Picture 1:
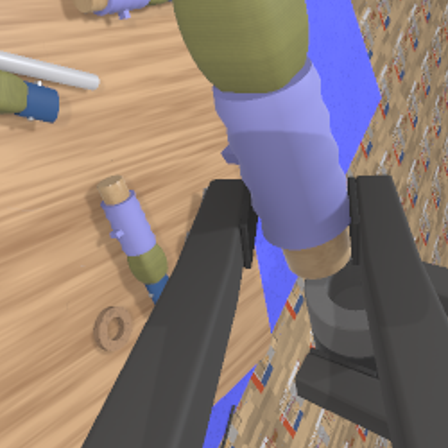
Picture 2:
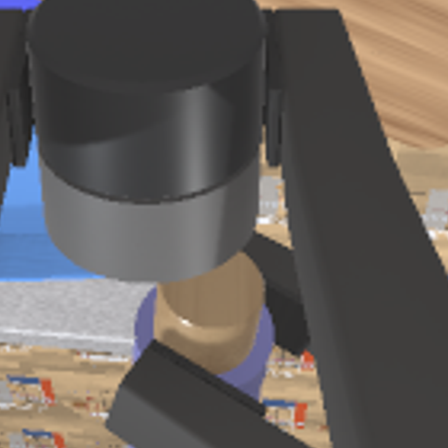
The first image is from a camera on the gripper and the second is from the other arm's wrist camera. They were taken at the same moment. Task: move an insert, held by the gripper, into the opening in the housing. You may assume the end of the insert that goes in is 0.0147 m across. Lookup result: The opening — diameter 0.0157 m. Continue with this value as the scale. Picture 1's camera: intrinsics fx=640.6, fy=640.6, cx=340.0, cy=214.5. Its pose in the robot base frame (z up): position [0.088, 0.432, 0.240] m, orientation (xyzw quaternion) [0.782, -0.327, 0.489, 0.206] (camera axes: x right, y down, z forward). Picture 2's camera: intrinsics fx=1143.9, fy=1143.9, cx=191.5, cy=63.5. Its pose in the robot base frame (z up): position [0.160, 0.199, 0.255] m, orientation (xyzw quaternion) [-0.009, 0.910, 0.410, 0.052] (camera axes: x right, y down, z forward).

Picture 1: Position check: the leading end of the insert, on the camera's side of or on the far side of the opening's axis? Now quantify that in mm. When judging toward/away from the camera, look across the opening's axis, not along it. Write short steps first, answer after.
Picture 1: tip at (320, 256), opening at (357, 283)
Picture 2: tip at (211, 283), opening at (151, 209)
Let g be the gap along the axis, d the offset away from picture 1's camera, and s the offset to the right in picture 1
s ≈ -7.8 mm
In picture 1 it looks 6.8 mm out along the axis: 0.6 g + 0.8 d + 0.03 s = 6.8
In picture 2 it looks 10.4 mm out along the axis: 0.75 g - 0.36 d + 0.56 s = 10.4
Solving: g = 17.6 mm, d = -4.4 mm
Final answer: camera's side, 4.4 mm
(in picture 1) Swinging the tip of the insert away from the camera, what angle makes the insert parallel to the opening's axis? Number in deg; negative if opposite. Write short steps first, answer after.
If it were straight, the insert would be seen about 40° from end-on
It's seen about 50° from end-on
Its tail end leans 50 - 40 = 10° away from the camera, so its tip points towards the camera
Final answer: 10
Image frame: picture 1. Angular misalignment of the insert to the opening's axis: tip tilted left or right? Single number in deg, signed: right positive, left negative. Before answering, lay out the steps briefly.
Tip at (320, 256)
50 mm back along its center line: (253, 48)
If it were straight, that would be at (288, 65)
The difference has a component of 35.1 px left
At about 5.9 px/mm, that's 35.1 / 5.9 = 5.9 mm
Its tail end leans asin(5.9 / 50) = 7° that way, so its tip points right
Final answer: 7
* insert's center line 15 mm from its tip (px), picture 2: (202, 342)
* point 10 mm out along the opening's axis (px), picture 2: (153, 267)
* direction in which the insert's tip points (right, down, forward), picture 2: [0.08, -0.71, -0.70]
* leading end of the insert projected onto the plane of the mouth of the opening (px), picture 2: (213, 185)
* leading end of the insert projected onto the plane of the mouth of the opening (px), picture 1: (327, 302)
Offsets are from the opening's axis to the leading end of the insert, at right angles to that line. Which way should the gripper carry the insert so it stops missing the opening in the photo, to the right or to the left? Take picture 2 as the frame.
It should carry it to the left.
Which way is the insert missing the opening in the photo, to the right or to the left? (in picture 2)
It's missing it to the right.
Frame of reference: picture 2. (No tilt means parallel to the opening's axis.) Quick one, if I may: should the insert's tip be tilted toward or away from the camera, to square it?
Away
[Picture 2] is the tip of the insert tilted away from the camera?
no
